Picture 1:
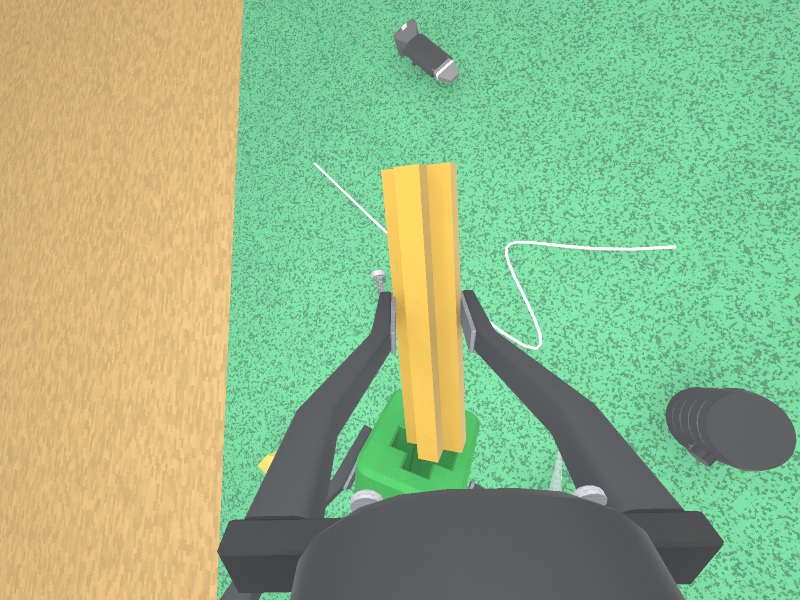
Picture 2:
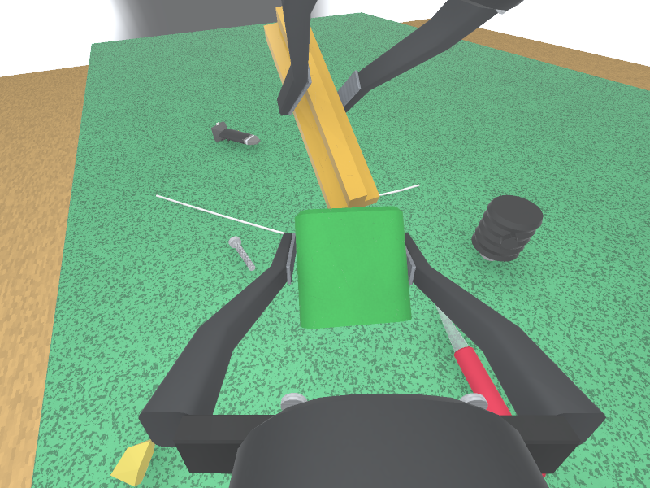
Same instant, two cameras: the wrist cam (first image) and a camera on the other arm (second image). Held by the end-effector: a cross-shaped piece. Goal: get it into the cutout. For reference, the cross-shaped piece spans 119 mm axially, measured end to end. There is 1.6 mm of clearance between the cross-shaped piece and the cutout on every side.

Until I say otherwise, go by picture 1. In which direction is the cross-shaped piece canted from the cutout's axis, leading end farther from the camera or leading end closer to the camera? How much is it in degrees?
10 degrees closer

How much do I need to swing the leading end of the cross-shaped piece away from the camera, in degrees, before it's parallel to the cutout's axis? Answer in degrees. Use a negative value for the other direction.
+10

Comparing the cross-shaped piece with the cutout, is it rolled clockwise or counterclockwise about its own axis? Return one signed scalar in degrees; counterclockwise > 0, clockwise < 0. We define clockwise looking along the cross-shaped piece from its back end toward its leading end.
-2

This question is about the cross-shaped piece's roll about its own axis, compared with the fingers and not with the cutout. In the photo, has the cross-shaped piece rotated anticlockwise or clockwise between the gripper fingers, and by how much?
It has rotated 22° clockwise between the fingers.

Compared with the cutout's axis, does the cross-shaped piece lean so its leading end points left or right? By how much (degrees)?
14 degrees right

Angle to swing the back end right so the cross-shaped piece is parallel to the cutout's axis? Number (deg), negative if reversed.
+14
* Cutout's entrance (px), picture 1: x=424, y=446
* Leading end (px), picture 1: x=436, y=440
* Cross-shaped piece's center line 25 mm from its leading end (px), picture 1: x=433, y=393
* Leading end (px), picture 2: x=355, y=207
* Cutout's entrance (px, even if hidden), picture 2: x=347, y=216
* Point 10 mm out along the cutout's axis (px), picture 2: x=345, y=197
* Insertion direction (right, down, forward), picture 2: [0.06, 0.99, -0.08]
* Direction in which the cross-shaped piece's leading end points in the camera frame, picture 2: [0.33, 0.92, -0.20]
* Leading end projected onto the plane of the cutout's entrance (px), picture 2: x=355, y=216
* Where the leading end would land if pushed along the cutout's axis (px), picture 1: x=434, y=447
